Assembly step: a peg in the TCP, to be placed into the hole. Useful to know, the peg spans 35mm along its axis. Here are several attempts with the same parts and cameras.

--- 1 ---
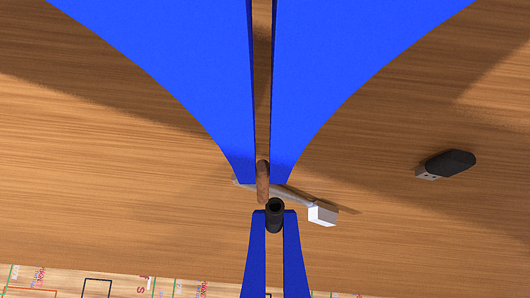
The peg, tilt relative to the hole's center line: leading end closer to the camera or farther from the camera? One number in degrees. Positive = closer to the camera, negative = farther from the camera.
0
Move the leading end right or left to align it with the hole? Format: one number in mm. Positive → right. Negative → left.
5.4
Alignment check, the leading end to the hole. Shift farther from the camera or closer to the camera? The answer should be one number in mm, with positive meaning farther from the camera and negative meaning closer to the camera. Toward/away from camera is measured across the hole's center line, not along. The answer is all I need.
-0.4

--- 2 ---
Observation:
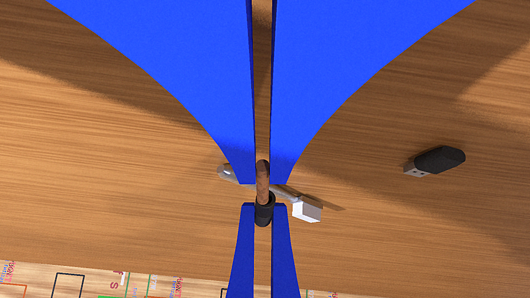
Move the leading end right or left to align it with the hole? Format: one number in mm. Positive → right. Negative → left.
1.3
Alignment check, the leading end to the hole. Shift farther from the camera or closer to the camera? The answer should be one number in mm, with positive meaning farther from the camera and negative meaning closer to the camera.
0.6

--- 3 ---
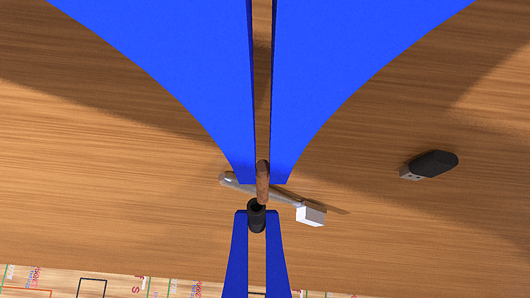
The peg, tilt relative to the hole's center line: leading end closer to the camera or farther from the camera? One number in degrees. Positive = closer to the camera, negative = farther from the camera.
0
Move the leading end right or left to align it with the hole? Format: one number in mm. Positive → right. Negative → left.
-2.8
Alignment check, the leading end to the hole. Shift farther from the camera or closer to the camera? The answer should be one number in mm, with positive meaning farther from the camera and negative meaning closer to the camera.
0.1

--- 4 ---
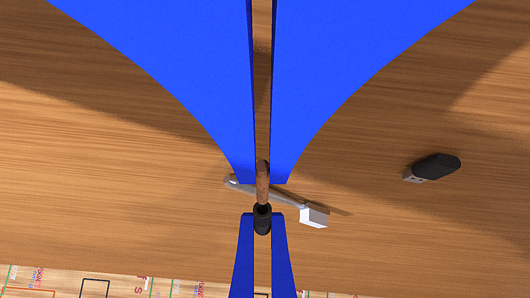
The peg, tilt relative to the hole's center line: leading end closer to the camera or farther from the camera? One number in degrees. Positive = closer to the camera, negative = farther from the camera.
0
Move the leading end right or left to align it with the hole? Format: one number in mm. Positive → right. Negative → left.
-0.1
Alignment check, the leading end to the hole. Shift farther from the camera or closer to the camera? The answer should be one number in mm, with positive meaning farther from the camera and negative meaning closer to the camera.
0.1
